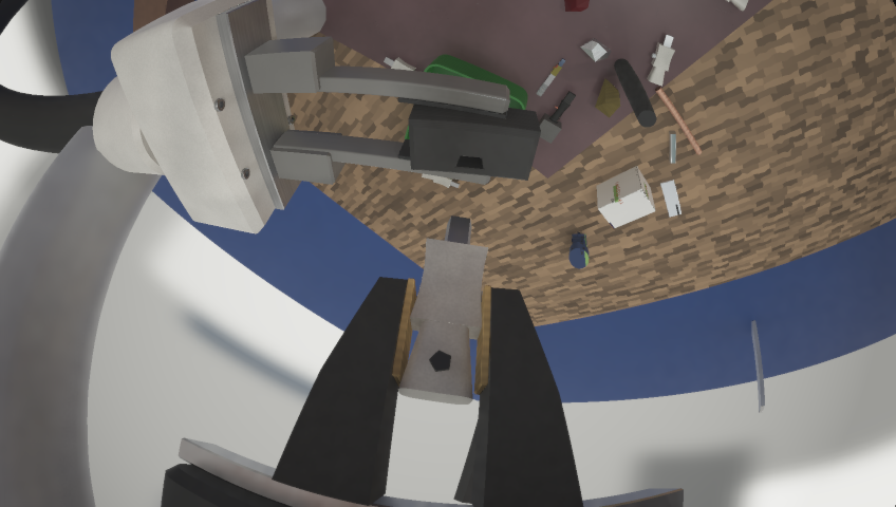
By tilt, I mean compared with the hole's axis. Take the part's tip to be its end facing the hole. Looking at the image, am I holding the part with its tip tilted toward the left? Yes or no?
No
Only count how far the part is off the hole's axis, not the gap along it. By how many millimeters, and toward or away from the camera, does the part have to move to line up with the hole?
13 mm toward the camera.
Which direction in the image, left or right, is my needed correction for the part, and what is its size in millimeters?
Right, 2 mm
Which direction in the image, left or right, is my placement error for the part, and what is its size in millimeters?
Left, 2 mm
